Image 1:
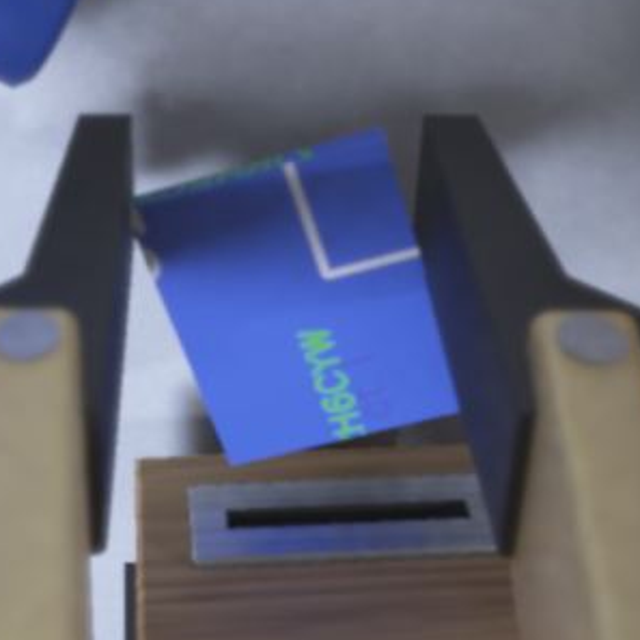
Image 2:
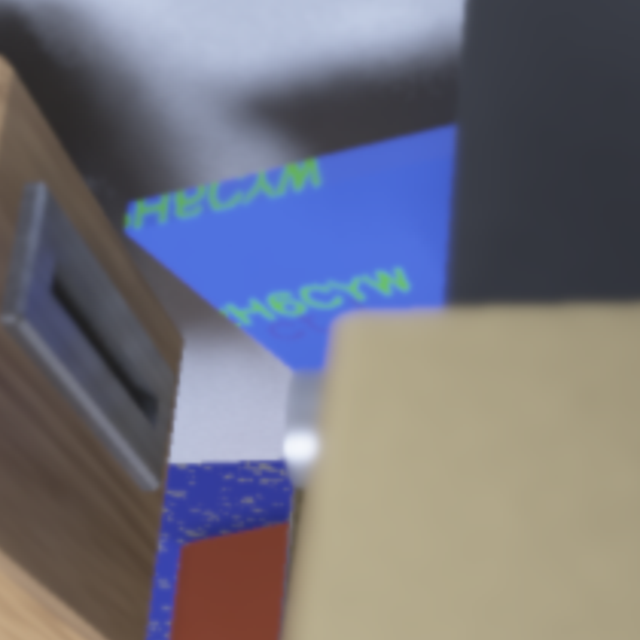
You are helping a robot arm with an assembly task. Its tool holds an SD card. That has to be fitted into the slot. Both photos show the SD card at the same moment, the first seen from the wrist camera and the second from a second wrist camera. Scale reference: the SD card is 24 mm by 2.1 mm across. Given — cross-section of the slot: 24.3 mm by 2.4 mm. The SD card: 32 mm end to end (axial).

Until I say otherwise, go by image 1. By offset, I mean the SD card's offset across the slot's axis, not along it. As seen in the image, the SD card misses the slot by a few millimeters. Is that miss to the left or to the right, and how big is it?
To the left, 0.7 mm
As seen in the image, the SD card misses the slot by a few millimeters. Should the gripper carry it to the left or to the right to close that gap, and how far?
To the right, 0.7 mm
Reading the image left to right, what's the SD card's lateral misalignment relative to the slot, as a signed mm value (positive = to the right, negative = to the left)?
-0.7 mm
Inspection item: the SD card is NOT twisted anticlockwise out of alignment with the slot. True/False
True
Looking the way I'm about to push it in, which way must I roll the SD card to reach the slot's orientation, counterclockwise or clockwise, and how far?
Counterclockwise, 3.7°.
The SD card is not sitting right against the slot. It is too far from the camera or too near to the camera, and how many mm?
Too far from the camera, by 3.5 mm.
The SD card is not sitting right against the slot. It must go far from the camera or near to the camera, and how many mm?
Near to the camera, by 3.5 mm.
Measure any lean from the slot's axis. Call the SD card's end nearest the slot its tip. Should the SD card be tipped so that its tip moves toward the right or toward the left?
Its tip should move toward the left.
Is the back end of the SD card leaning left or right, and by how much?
Left, 18.2°
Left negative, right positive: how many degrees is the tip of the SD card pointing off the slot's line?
18.2°
